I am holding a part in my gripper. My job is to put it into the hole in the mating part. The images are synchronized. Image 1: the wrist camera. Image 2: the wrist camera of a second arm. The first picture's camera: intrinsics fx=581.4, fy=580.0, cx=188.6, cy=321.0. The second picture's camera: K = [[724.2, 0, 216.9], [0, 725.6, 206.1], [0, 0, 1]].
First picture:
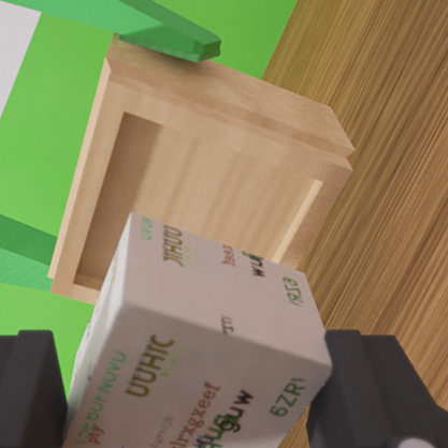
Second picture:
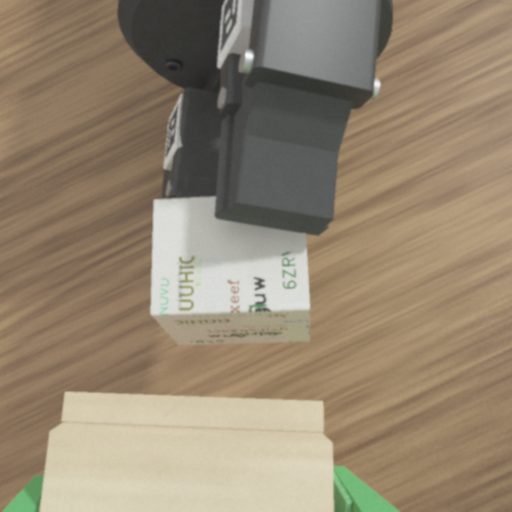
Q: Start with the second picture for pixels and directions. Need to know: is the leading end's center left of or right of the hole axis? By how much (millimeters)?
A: 6.3 mm right
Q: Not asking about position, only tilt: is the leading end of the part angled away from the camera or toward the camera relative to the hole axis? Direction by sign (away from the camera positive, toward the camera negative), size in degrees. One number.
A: 0
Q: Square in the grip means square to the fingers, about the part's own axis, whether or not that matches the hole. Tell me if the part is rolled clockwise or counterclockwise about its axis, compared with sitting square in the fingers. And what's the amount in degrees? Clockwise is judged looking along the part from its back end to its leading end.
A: 22 degrees clockwise
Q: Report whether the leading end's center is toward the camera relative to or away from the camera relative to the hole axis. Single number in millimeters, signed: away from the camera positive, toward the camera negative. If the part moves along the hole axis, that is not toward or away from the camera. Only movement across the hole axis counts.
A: 0.6
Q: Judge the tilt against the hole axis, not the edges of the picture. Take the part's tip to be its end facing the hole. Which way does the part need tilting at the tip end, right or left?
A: Left
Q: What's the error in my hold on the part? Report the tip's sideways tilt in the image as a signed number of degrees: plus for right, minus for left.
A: 3°
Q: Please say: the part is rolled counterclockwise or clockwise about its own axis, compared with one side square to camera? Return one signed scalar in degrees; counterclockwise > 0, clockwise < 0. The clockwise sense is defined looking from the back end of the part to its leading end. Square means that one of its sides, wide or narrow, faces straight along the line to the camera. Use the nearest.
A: -5
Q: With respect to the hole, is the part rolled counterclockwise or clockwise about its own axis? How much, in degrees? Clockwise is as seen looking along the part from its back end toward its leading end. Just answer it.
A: 2 degrees clockwise
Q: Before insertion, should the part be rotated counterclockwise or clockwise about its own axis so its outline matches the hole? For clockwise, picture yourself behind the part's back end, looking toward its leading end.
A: Counterclockwise
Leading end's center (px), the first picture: [185, 314]
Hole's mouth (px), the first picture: [190, 236]
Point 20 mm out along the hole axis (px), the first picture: [191, 294]
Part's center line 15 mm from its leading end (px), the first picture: [187, 367]
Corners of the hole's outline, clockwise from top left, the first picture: [123, 111], [323, 182], [240, 330], [72, 283]
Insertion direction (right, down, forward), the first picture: [-0.01, -0.63, 0.77]
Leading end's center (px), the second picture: [236, 329]
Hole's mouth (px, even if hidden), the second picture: [204, 410]
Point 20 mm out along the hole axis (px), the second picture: [209, 317]
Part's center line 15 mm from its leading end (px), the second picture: [235, 265]
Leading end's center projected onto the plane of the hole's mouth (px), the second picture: [233, 412]
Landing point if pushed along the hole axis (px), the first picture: [185, 261]
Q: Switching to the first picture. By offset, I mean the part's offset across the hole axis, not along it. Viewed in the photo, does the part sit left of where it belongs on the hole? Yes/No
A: Yes
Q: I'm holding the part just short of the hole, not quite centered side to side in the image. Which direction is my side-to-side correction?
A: Rightward.
